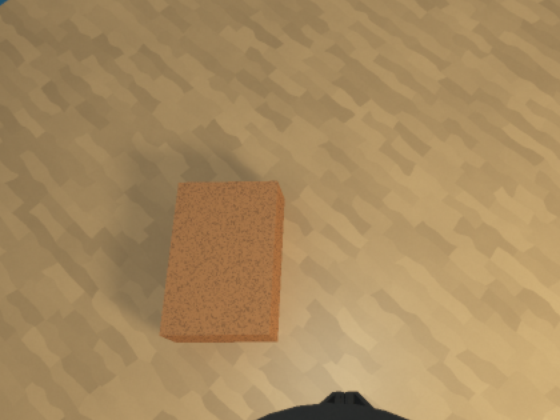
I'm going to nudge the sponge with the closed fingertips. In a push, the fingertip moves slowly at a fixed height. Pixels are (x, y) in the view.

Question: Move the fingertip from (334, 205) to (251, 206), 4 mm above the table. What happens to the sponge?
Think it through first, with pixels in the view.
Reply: In the view, it goes mostly left.
The center of mass is at (227, 261). Projected to the push's height, it's at (231, 265).
The push's line passes above the center of mass.
Pushing left, above the center of mass, turns it counterclockwise.
Answer: It slides, and turns counterclockwise by about 25° (seen from above).
